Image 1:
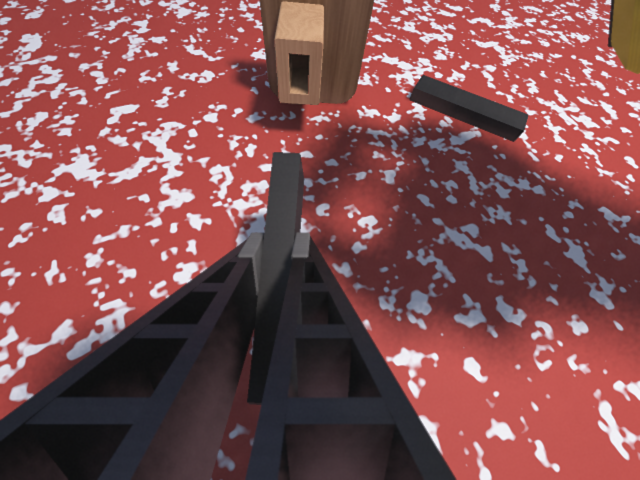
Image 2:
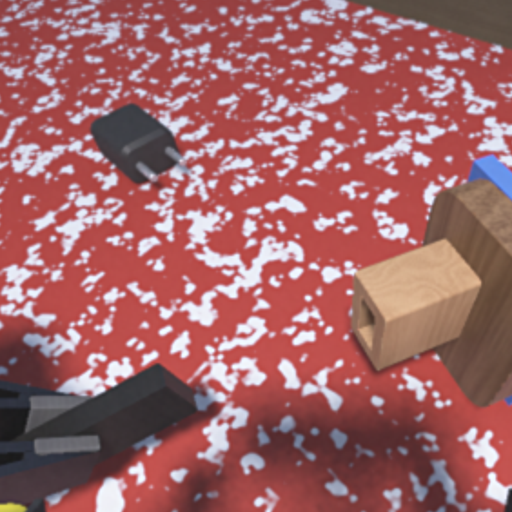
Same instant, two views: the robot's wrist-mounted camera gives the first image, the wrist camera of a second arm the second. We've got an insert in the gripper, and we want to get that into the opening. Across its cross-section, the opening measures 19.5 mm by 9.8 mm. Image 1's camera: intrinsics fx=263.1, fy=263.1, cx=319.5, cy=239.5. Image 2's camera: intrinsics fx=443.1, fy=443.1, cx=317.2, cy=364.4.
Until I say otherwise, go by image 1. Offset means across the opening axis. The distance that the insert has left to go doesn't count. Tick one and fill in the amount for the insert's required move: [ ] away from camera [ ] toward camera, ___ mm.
Away from camera, 5.3 mm

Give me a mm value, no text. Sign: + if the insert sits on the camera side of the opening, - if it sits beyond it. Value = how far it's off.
5.3

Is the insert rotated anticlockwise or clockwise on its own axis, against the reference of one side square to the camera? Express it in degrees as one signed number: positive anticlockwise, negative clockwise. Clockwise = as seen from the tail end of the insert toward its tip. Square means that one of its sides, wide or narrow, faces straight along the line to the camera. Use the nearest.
9.2

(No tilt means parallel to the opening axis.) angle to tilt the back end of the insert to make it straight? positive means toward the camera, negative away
+14.4°

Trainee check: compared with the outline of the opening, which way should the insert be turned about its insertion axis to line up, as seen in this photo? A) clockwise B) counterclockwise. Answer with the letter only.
A

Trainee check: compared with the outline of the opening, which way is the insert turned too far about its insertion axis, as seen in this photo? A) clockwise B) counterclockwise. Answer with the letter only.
B
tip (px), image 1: [290, 165]
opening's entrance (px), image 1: [299, 75]
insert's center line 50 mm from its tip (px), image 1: [278, 301]
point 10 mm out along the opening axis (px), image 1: [298, 87]
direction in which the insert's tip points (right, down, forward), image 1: [0.05, -0.97, 0.23]
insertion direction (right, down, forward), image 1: [0.02, -0.89, 0.46]
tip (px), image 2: [180, 387]
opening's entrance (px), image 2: [366, 323]
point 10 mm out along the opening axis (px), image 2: [340, 334]
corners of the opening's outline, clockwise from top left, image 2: [361, 296], [374, 317], [370, 349], [358, 329]
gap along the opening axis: 65.3 mm
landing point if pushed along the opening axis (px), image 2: [367, 314]
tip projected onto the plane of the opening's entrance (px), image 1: [299, 64]

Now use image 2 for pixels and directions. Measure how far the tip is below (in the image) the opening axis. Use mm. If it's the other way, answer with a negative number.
-2.8
